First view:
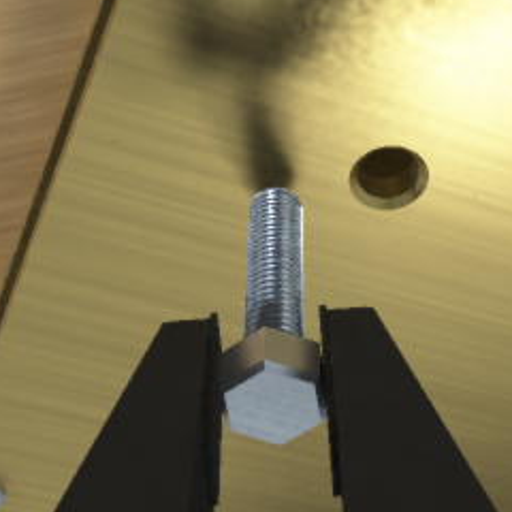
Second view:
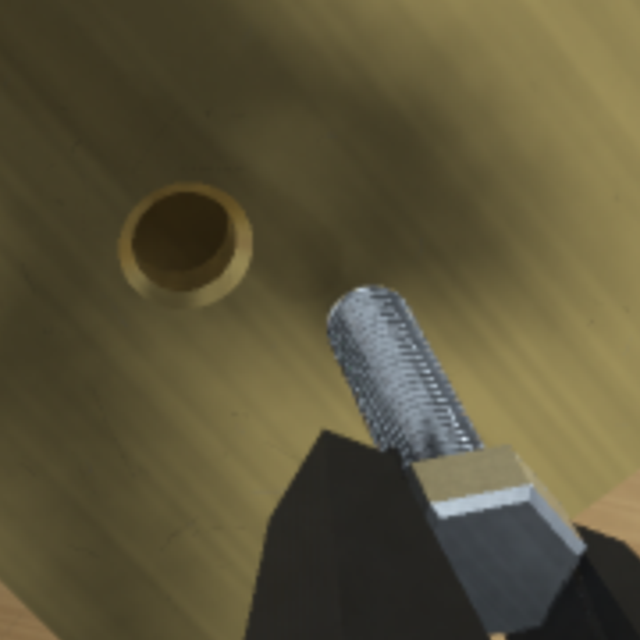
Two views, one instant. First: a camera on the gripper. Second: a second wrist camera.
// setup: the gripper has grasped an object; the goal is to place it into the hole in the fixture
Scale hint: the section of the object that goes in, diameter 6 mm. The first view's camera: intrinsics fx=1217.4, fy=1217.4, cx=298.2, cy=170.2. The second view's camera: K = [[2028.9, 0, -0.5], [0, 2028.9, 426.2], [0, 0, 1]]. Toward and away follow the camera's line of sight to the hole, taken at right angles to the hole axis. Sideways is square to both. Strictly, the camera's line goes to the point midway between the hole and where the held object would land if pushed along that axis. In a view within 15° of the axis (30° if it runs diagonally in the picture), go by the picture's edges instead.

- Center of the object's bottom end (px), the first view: [275, 207]
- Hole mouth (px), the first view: [389, 178]
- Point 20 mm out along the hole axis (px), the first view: [411, 297]
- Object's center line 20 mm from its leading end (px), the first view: [274, 324]
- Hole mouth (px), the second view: [185, 246]
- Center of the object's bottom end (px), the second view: [367, 323]
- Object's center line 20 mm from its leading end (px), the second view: [439, 467]
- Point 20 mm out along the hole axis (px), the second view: [226, 358]
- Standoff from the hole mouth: 3 mm
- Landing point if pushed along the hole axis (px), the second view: [359, 307]
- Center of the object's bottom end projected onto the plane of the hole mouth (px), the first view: [274, 191]
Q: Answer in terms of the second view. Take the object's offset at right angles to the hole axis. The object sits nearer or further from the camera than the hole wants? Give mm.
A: Further, 10 mm.
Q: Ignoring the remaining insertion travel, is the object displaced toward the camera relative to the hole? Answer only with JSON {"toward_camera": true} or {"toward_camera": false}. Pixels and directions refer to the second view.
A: {"toward_camera": false}
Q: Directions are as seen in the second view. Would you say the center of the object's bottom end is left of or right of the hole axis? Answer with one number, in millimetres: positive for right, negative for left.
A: 9
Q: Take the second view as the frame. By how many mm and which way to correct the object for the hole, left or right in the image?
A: 9 mm left
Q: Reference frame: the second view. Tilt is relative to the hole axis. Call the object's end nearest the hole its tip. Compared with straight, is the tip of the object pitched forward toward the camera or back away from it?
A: The tip is pitched forward toward the camera.
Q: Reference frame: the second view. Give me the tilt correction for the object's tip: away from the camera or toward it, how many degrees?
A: Away from the camera, 3.9°
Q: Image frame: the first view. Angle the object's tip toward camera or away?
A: toward
